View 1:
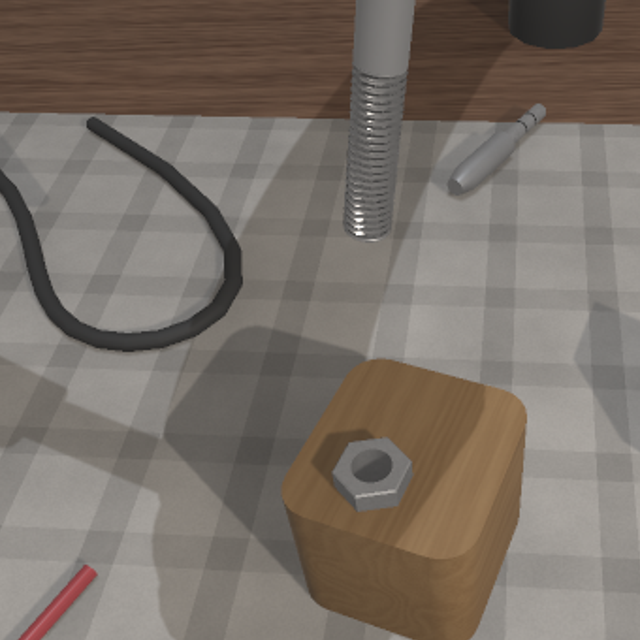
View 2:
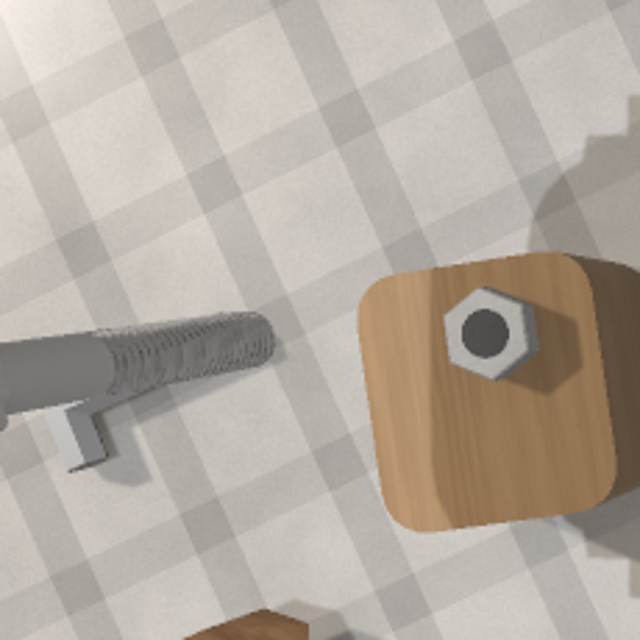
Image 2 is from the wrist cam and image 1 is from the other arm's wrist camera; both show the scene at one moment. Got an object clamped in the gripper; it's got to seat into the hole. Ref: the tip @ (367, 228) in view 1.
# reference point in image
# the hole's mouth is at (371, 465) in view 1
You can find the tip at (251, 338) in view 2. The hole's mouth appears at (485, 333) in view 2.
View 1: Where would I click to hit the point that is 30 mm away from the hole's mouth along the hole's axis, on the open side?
(359, 374)
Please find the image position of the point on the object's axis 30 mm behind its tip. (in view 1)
(381, 52)
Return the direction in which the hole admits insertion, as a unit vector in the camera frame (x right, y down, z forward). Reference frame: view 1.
[0.02, 0.66, 0.75]
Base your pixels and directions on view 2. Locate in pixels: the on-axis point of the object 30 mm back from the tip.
(73, 367)
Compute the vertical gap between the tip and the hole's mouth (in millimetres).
67.4 mm
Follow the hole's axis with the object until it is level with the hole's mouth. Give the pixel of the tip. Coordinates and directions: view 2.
(457, 336)
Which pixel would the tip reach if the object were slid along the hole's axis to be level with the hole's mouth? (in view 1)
(393, 473)
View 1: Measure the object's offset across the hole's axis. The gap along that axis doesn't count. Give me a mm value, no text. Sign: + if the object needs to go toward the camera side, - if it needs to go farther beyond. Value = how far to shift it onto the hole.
-2.9
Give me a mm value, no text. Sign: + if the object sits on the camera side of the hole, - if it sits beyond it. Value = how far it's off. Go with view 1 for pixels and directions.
2.9
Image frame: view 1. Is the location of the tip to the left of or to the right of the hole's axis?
Right
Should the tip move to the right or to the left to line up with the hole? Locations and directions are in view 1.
Left
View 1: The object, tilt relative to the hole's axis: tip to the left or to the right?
Left
